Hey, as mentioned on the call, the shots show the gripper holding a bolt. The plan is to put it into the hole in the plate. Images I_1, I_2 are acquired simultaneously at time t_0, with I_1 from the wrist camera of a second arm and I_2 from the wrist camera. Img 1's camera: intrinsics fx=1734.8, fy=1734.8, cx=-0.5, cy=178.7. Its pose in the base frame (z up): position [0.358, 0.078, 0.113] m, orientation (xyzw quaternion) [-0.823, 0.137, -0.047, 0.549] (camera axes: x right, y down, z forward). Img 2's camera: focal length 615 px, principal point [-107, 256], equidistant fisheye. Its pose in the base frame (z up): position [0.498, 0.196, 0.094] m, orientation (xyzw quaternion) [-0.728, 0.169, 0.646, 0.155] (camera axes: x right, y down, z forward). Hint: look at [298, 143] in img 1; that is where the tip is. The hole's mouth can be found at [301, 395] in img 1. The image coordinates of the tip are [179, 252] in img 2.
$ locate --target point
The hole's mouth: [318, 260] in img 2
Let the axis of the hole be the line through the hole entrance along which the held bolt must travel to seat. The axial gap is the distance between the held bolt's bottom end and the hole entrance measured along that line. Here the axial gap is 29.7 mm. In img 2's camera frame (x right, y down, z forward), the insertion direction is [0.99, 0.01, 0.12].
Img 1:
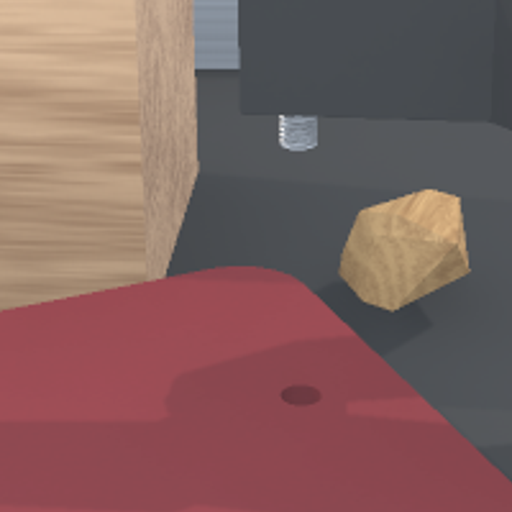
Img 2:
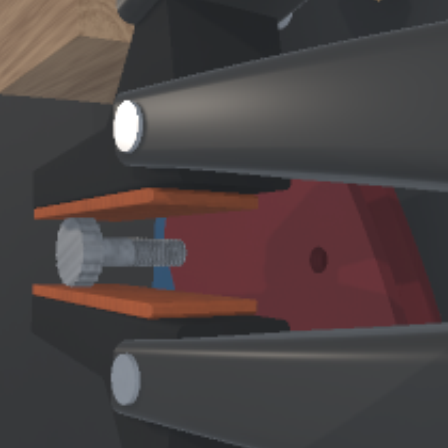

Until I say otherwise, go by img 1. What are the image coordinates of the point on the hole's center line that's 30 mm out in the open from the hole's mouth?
[299, 144]

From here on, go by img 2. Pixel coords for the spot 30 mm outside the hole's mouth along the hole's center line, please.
[178, 258]

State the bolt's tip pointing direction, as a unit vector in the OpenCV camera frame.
[0.99, 0.01, 0.12]

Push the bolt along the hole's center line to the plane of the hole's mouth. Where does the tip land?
[318, 254]

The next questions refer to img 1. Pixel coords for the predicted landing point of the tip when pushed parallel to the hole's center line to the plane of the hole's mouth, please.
[300, 391]

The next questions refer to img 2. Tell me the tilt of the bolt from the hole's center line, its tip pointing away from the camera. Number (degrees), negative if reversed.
0

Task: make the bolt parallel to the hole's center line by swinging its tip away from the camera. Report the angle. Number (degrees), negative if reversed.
0

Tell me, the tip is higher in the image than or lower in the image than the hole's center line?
higher

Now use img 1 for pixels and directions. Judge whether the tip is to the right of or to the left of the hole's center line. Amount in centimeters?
0.01 cm left
